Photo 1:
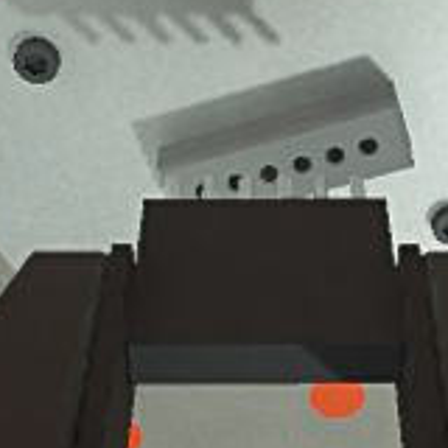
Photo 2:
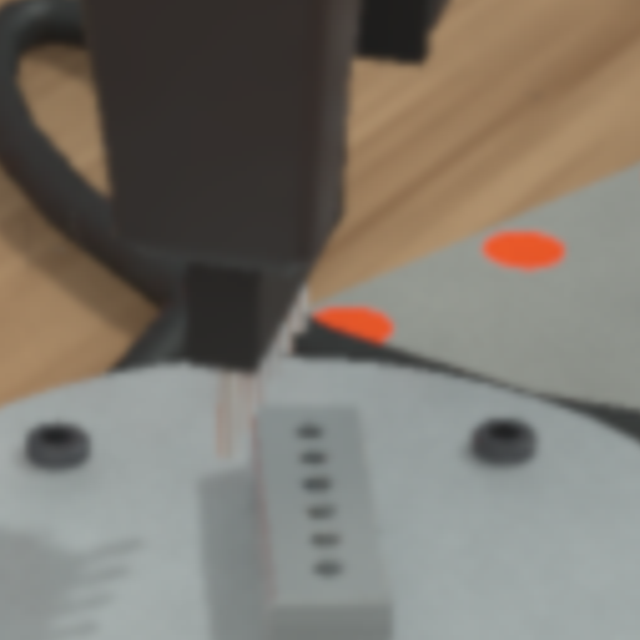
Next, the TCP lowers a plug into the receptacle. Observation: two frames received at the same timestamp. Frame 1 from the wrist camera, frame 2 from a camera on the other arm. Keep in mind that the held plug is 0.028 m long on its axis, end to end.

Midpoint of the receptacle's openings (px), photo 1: [285, 170]
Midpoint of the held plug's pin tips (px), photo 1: [265, 181]
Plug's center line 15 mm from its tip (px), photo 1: [265, 269]
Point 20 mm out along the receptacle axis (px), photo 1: [286, 281]
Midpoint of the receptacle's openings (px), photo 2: [318, 496]
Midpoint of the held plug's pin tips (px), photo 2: [262, 388]
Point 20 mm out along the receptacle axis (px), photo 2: [331, 208]
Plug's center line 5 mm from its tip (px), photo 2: [264, 315]
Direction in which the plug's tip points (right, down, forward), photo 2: [-0.01, 0.75, 0.66]
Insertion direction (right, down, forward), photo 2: [-0.01, 0.75, 0.66]
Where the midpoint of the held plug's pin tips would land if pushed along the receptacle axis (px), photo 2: [258, 503]
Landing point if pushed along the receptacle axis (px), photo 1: [265, 139]
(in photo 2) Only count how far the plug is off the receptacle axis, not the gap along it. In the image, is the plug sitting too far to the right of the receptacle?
No
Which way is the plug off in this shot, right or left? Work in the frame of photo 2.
It's off to the left.
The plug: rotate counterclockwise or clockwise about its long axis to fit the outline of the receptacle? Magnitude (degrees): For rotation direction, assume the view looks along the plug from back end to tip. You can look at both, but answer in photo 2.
18° counterclockwise
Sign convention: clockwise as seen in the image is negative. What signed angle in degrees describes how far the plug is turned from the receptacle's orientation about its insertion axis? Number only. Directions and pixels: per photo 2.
-18
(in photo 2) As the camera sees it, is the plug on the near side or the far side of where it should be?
the near side
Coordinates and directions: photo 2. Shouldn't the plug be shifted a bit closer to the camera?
No
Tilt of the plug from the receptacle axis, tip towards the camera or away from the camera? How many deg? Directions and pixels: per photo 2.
0°
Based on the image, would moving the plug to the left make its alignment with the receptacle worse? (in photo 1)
Yes
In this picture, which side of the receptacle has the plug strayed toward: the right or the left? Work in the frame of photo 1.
It has strayed toward the left.
